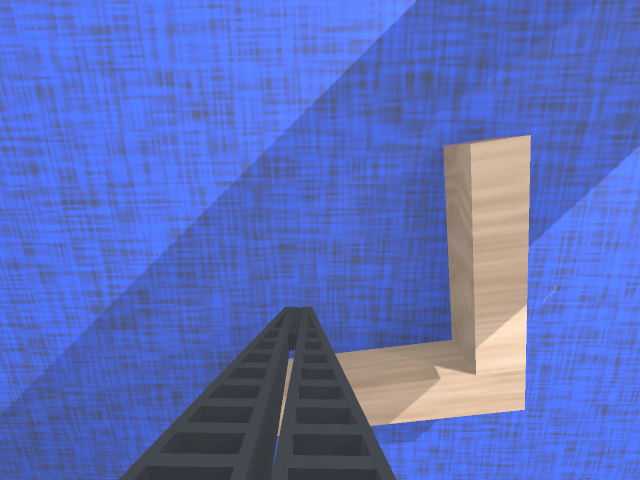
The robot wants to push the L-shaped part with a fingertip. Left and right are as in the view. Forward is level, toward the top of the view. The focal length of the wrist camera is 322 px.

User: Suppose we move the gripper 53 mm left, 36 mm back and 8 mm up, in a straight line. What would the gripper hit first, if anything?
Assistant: Nothing

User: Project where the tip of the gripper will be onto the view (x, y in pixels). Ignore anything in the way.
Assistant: [168, 405]

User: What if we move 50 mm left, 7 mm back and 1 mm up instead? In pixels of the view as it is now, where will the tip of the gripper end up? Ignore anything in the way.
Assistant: [175, 331]

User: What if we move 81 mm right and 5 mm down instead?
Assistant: [499, 310]
